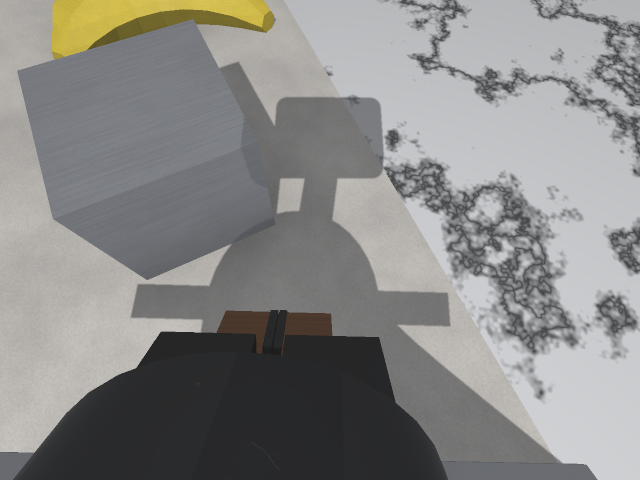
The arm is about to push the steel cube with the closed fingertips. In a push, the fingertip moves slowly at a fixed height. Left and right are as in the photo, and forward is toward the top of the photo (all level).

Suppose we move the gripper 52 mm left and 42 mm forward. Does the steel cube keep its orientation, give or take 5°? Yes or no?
No

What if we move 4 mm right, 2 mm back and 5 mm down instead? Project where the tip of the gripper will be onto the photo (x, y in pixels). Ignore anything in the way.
[291, 338]

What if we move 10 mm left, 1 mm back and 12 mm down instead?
[253, 337]

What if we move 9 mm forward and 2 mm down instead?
[280, 304]
